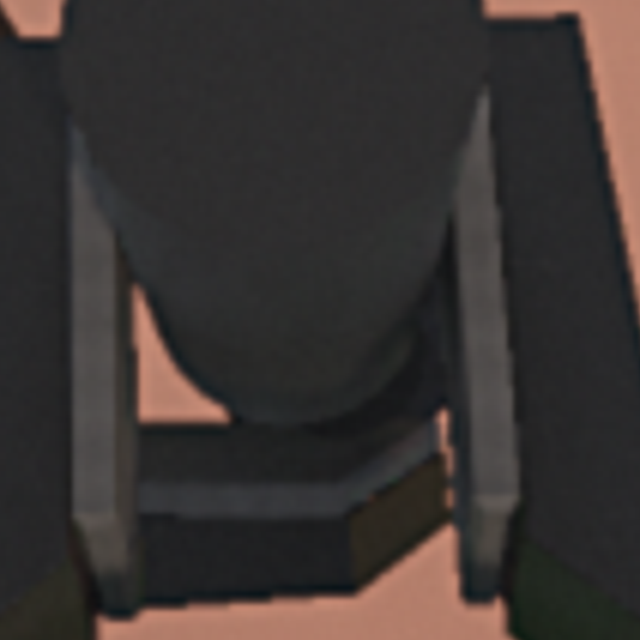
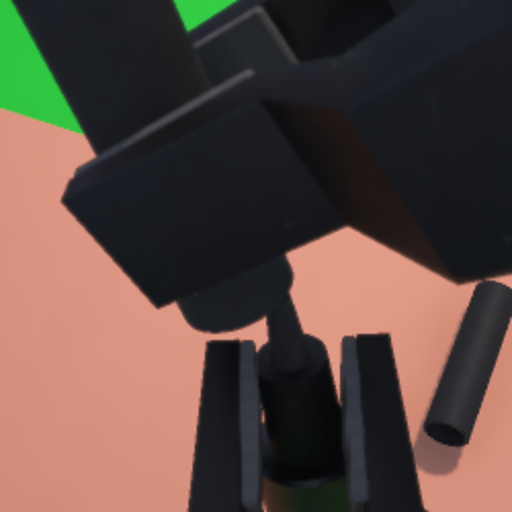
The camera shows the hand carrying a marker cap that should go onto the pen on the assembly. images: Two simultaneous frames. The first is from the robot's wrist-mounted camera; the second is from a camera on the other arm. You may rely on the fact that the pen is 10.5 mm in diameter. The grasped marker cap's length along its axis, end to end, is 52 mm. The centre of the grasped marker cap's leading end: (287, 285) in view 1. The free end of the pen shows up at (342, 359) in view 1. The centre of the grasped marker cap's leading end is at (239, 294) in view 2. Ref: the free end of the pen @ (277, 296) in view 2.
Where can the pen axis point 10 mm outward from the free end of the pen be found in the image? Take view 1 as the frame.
(347, 372)
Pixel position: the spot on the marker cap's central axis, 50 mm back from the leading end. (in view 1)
(274, 52)
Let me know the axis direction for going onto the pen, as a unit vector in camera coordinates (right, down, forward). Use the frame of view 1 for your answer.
[0.00, 0.11, 0.99]
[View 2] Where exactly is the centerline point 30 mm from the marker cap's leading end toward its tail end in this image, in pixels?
(127, 66)
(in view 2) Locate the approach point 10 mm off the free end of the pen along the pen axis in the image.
(262, 227)
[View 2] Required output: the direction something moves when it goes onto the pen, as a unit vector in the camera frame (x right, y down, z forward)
[0.14, 0.79, 0.59]
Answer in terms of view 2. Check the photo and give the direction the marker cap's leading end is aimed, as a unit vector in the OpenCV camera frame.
[0.32, 0.76, 0.57]
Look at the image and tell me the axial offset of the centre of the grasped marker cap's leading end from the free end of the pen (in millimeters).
2.8 mm
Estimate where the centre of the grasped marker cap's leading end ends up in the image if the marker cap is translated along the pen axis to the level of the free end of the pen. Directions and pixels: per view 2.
(243, 313)
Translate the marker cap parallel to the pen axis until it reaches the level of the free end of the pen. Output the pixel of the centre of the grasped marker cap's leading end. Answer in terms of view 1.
(287, 283)
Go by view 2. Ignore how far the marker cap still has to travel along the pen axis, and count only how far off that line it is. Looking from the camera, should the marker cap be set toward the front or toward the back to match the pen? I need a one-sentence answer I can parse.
It should be set toward the back.
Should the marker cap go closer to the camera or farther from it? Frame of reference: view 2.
Farther
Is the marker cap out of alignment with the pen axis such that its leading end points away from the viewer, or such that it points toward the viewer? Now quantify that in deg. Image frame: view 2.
toward, 2°
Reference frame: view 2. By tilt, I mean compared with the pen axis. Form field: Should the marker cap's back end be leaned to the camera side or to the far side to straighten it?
The back end should be leaned 2° to the camera side.
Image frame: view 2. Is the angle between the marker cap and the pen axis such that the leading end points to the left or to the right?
right
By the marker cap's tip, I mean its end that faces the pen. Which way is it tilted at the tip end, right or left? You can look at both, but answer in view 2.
right
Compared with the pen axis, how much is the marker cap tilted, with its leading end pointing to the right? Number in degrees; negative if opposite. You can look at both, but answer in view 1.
+1
